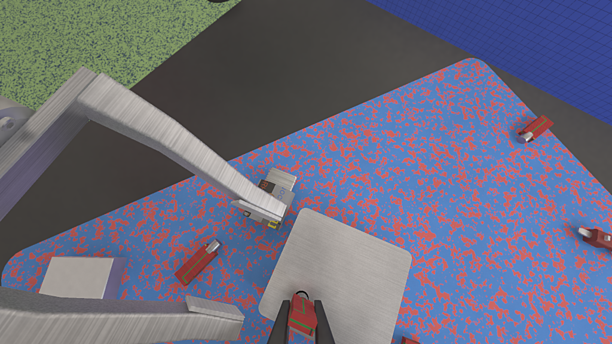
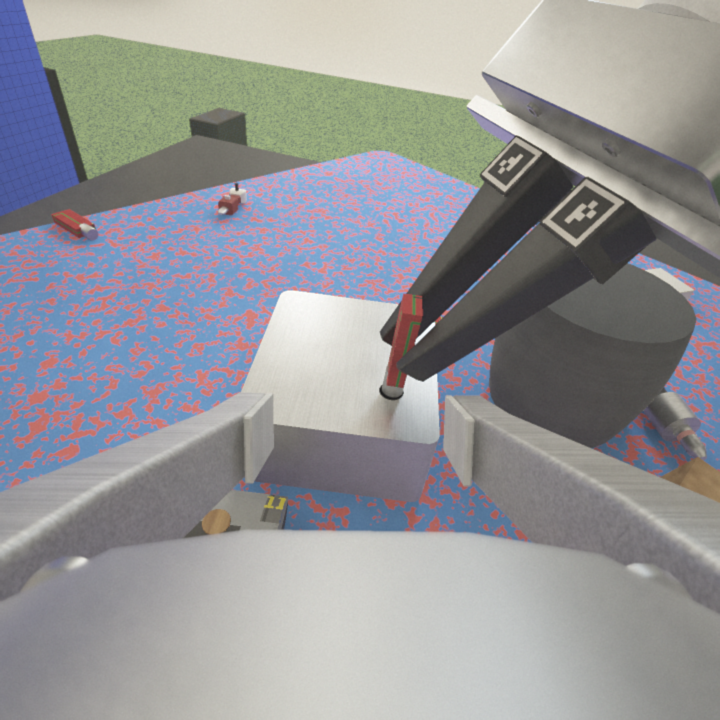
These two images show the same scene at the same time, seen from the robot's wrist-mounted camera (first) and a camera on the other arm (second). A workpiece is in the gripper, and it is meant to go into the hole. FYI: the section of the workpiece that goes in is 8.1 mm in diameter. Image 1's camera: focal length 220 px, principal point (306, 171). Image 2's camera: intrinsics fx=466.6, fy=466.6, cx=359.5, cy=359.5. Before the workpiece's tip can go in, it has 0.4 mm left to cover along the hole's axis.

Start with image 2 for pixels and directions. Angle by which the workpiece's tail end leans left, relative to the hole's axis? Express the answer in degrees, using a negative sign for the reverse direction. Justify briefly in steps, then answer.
Tip at (392, 390)
30 mm back along its center line: (407, 325)
If it were straight, that would be at (403, 327)
The difference has a component of 3.2 px right
At about 2.97 px/mm, that's 3.2 / 2.97 = 1.1 mm
Its tail end leans asin(1.1 / 30) = 2° that way, so its tip points left
Answer: -2
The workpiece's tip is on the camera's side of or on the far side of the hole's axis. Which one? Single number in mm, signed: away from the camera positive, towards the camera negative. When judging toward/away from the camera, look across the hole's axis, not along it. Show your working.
Tip at (392, 390), hole at (391, 391)
Gap along the axis ≈ 0.4 mm
Pushed straight in, it lands at (392, 391)
Its miss has a component of 0.2 px away from the camera
Scale that way ≈ 1.84 px/mm
Offset = 0.2 / 1.84 = 0.1 mm
Answer: 0.1
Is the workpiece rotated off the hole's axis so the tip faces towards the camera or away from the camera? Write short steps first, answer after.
Tip at (392, 390)
30 mm back along its center line: (407, 325)
If it were straight, that would be at (403, 327)
The difference has a component of 3.1 px away from the camera
At about 1.75 px/mm, that's 3.1 / 1.75 = 1.8 mm
Its tail end leans asin(1.8 / 30) = 3° that way, so its tip points towards the camera
Answer: Towards
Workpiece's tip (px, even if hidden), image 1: (301, 299)
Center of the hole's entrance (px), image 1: (301, 298)
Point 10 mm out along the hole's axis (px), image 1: (300, 302)
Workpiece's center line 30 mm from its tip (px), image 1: (302, 317)
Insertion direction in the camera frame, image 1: [-0.01, 0.32, 0.95]
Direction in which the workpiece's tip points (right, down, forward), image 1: [-0.04, 0.27, 0.96]
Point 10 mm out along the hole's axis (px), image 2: (394, 371)
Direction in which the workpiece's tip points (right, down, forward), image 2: [-0.13, 0.78, 0.61]
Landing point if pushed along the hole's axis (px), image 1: (301, 299)
